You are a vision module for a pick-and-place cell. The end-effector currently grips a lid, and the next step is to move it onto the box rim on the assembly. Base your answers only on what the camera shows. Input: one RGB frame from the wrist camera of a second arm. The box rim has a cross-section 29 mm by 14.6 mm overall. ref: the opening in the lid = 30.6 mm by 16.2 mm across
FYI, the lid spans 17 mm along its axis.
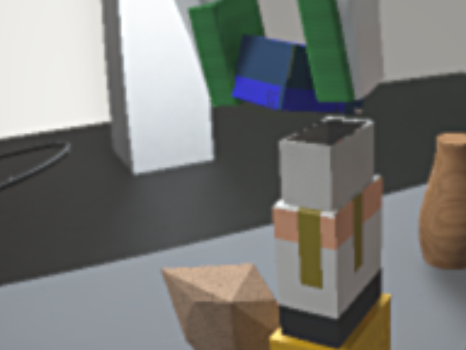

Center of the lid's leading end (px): (298,105)
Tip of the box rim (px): (329,130)
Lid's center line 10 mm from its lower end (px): (305,69)
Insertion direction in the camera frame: [0.01, 0.97, 0.24]
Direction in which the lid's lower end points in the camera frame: [-0.18, 0.98, 0.12]
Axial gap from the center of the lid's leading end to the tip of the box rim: 6.7 mm
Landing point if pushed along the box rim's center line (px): (299,129)
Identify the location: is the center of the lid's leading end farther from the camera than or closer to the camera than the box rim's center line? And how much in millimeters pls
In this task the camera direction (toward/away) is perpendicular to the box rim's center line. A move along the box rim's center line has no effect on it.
Can't tell exactly from this view: somewhere between 1.0 mm closer and 10.0 mm farther. I'd look again from closer, or from another side.
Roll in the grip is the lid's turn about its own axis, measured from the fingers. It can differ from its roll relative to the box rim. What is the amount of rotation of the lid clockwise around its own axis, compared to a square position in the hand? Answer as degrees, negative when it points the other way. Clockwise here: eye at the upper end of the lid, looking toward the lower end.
12
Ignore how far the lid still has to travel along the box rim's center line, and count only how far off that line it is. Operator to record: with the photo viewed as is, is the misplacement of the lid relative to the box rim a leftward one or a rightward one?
Leftward
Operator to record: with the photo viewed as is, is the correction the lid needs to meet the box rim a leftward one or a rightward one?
Rightward
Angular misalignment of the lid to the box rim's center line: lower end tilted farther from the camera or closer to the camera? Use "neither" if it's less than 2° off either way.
Closer
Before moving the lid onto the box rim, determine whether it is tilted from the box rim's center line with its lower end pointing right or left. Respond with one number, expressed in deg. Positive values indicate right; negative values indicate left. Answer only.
-12
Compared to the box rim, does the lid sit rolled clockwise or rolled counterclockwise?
Clockwise
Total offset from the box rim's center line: 8.5 mm
